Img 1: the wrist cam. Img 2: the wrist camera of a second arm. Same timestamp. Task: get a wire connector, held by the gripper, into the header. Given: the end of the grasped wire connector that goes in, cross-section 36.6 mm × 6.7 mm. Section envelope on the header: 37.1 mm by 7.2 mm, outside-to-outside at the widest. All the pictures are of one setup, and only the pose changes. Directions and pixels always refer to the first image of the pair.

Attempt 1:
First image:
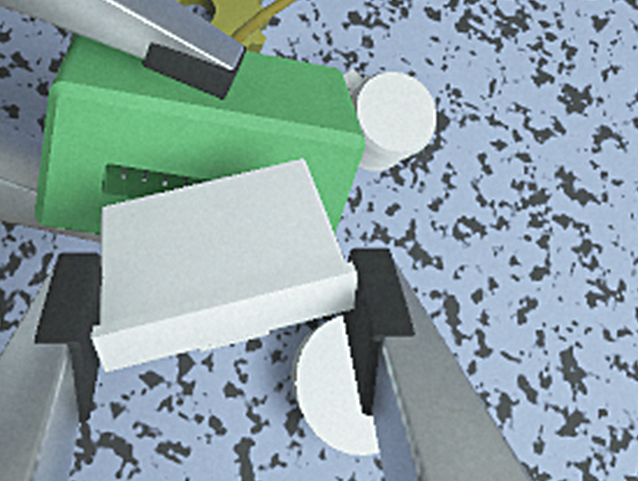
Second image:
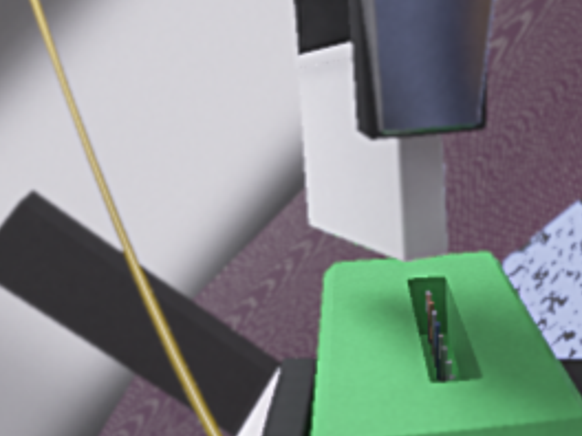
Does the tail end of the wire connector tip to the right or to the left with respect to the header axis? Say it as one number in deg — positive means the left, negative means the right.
-8

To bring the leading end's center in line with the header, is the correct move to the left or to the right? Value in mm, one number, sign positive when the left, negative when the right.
2.2

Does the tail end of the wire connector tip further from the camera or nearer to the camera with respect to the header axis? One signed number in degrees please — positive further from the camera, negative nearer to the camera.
1

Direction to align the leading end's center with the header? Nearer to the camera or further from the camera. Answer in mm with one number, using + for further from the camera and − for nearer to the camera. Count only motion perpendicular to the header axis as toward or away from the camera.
9.9

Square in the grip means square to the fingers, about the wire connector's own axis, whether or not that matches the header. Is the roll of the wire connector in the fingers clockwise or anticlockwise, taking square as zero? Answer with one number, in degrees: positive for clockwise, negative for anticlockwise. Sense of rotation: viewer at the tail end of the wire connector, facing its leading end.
-10
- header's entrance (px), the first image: (195, 192)

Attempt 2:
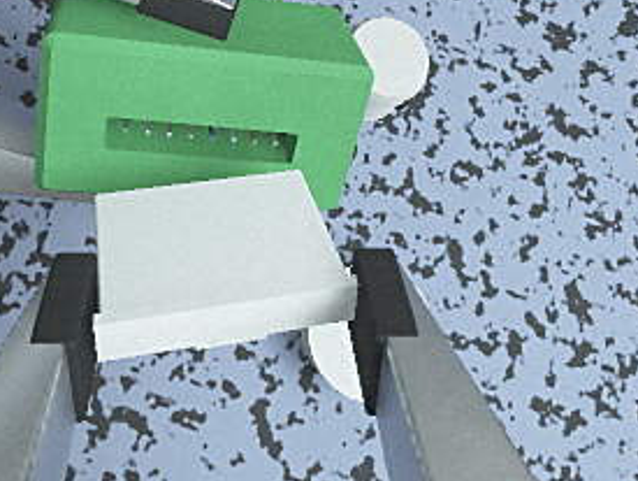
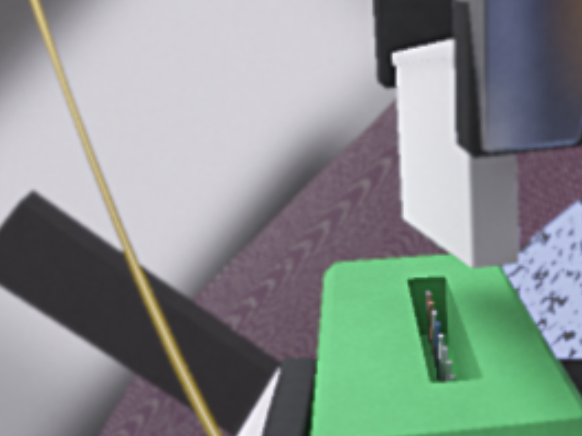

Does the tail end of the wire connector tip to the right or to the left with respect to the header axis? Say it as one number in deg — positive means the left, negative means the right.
-6

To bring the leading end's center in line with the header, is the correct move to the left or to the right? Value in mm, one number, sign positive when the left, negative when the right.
-1.2

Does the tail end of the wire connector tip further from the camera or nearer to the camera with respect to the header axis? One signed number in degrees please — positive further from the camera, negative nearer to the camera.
1

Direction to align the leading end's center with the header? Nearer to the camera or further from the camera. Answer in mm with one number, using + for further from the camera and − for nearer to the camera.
-2.2

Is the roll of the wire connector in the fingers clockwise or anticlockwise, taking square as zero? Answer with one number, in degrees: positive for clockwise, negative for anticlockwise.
0
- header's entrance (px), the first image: (202, 141)

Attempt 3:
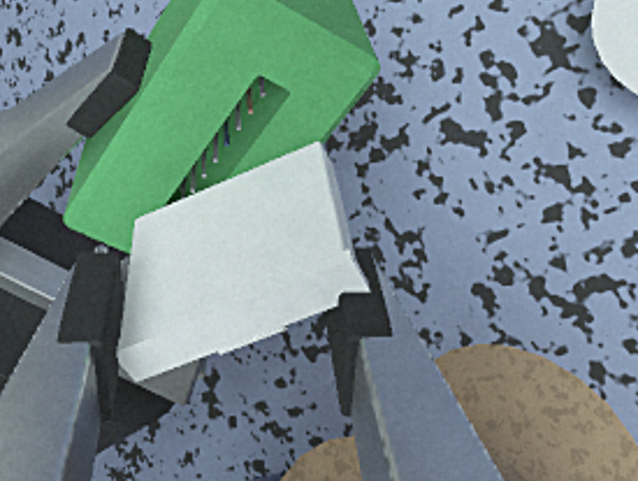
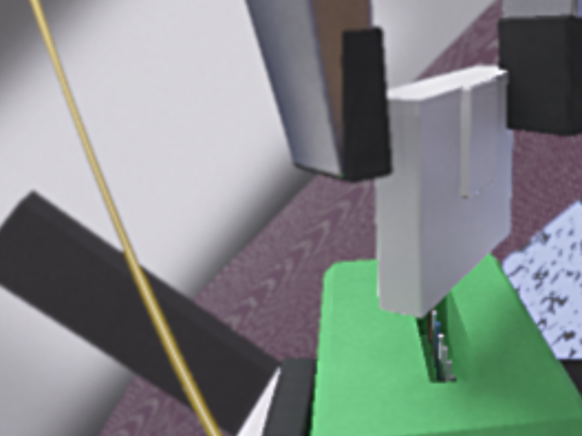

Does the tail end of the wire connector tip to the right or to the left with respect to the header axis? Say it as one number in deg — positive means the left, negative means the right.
0

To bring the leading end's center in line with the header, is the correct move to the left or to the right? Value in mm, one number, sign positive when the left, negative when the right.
2.0

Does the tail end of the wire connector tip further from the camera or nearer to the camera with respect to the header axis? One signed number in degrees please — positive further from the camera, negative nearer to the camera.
2

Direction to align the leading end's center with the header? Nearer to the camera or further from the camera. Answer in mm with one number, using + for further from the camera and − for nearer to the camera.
-1.5

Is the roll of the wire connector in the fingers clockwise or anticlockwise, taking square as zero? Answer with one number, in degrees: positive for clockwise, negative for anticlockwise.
-27
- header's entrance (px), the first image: (221, 157)
